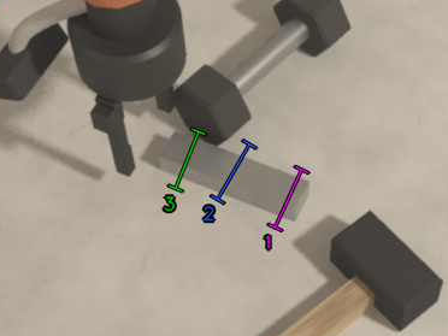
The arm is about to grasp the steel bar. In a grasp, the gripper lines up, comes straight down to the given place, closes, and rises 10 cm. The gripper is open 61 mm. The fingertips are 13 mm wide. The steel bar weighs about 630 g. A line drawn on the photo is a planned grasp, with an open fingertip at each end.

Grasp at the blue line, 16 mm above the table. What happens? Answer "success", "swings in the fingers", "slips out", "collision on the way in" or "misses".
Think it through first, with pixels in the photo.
Open fingertips: (217, 199) and (249, 144)
Way in: clear.
The fingers overlap it by 5 mm from their tips.
Width at the pads: 29 mm
Once gripped, the pads press on it head-on.
Weight: about 630 g
Center of mass: (234, 175), 1 mm horizontally from the middle of where it's gripped
The pads can hold that.
Answer: success
